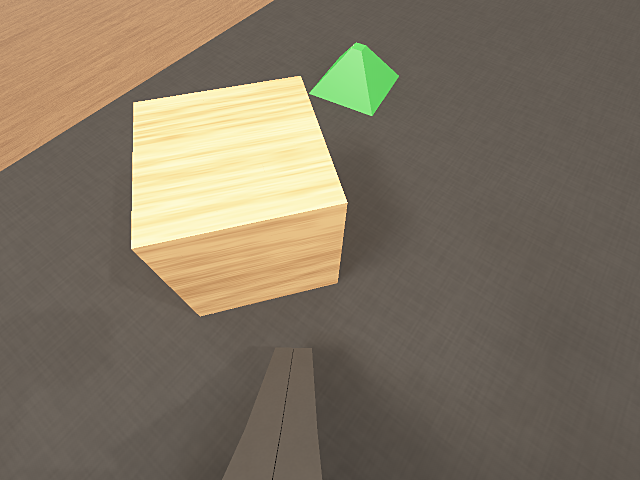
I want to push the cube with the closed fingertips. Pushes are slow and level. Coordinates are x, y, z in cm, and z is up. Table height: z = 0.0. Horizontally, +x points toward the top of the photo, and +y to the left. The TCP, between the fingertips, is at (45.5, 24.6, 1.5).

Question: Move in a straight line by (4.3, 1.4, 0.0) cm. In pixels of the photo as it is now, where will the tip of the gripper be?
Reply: (265, 258)

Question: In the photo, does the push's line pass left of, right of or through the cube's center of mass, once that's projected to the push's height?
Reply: Through it

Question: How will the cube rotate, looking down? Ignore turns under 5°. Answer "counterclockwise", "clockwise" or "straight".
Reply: straight

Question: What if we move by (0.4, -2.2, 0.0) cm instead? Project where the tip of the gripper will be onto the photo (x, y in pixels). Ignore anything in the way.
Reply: (352, 347)

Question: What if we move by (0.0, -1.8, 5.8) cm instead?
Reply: (355, 311)
